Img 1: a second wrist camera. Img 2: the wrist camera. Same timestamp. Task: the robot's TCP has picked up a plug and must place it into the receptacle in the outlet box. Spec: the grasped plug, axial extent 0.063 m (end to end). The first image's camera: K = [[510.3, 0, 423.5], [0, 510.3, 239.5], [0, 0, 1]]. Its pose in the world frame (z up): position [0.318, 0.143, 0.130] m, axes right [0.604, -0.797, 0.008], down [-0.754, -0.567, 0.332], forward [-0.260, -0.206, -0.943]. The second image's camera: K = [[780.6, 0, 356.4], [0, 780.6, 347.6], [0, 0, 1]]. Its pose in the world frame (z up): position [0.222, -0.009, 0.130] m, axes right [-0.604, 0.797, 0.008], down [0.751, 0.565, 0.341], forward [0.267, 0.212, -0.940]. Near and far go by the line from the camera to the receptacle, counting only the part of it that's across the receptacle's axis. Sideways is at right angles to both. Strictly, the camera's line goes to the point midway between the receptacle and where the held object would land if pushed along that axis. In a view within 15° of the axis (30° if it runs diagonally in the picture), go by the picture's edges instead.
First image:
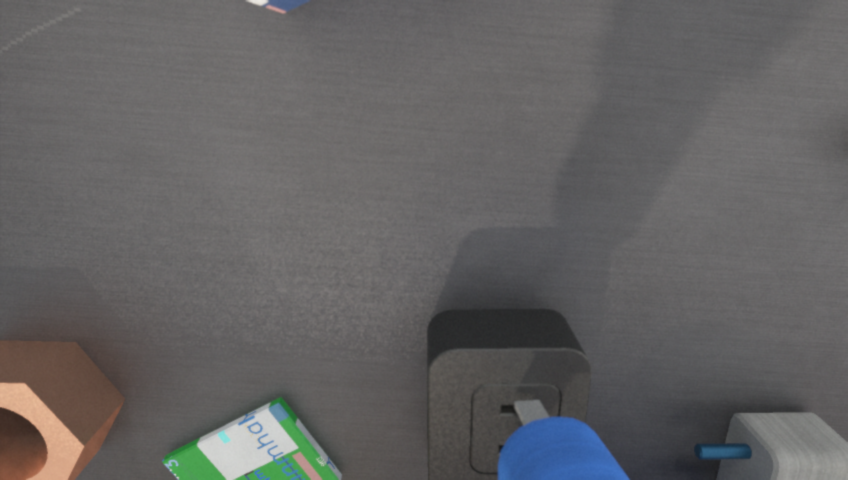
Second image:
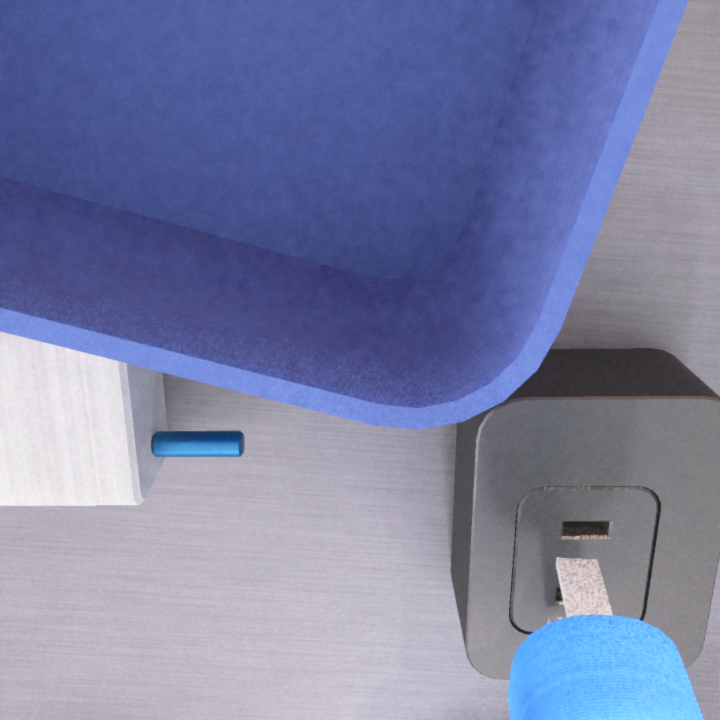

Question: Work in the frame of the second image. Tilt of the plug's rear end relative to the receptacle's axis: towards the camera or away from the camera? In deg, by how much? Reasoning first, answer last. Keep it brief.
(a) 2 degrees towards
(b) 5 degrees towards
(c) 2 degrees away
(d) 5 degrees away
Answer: If it were straight, the plug would be seen about 40° from end-on
It's seen about 45° from end-on
Its rear end leans 45 - 40 = 5° away from the camera, so its tip points towards the camera
Answer: d
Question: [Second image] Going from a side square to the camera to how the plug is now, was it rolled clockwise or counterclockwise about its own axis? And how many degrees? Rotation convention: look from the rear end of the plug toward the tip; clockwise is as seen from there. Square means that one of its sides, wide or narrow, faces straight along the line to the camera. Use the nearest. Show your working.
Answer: Across its tip, its midline runs from (551, 589) to (591, 591)
Square to the camera, that would run from (552, 593) to (591, 587)
So it's rolled about 16° clockwise
Answer: Clockwise, 16 degrees
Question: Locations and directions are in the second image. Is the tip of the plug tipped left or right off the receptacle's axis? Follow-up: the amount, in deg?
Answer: Right, 8 degrees
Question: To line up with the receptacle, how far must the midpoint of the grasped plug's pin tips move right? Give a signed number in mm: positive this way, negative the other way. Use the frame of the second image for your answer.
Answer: 3.5
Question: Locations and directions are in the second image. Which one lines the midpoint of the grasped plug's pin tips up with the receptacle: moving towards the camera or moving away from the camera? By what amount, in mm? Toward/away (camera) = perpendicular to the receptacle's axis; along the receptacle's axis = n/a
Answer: Towards, 2.3 mm
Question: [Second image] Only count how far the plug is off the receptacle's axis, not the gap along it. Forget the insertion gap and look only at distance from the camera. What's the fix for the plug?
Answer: Move it toward the camera.
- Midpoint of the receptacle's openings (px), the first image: (514, 430)
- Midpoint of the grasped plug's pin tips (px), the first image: (525, 425)
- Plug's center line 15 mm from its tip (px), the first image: (544, 462)
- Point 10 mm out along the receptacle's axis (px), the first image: (521, 458)
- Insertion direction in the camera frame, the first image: [-0.01, -0.33, 0.94]
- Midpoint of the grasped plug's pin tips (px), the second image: (571, 590)
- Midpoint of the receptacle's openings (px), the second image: (582, 563)
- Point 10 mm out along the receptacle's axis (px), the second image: (601, 602)
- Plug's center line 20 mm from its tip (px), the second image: (594, 694)
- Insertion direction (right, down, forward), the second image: [-0.01, -0.34, 0.94]
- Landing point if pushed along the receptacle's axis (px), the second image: (567, 581)
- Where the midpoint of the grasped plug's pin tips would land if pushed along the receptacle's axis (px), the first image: (523, 419)
